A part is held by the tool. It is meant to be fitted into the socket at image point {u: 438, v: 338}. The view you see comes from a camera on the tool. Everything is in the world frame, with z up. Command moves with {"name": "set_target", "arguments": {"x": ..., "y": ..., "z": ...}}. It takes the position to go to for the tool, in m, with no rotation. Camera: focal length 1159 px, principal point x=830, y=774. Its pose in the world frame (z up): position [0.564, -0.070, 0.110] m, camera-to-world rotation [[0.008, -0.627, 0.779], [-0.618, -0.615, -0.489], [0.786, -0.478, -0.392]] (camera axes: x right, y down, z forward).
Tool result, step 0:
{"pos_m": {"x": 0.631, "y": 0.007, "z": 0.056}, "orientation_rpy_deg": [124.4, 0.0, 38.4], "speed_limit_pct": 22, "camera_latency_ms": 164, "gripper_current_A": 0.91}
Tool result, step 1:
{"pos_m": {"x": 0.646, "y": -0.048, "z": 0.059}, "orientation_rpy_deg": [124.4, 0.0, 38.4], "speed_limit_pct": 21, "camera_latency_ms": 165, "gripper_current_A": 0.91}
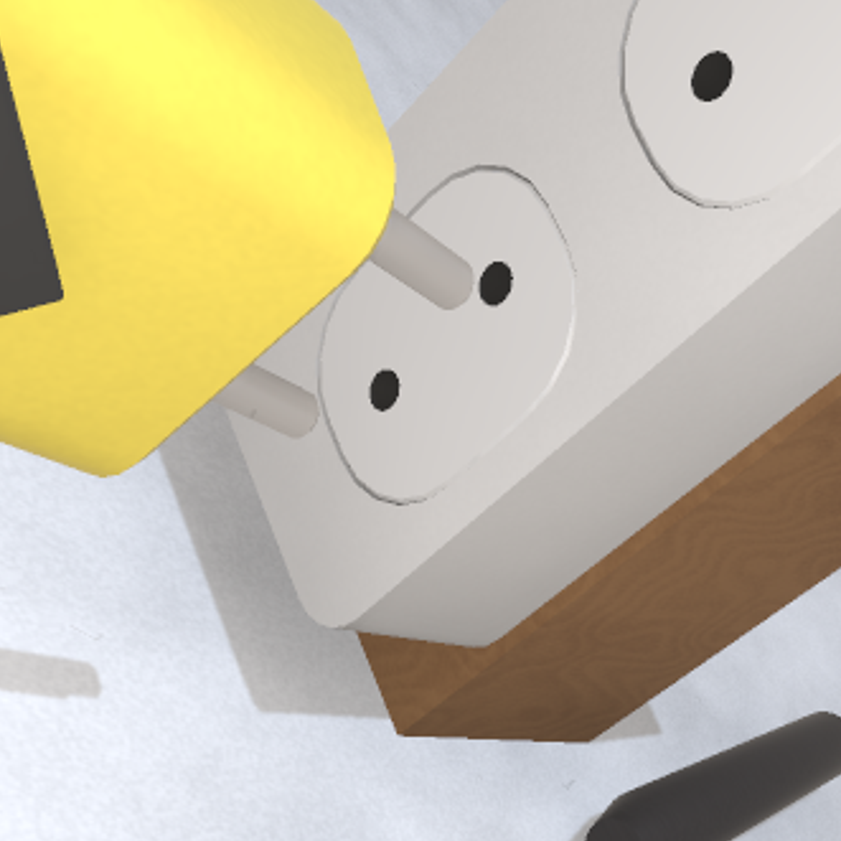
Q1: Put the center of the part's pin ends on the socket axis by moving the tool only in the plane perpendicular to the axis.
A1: {"name": "set_target", "arguments": {"x": 0.660, "y": -0.035, "z": 0.050}}
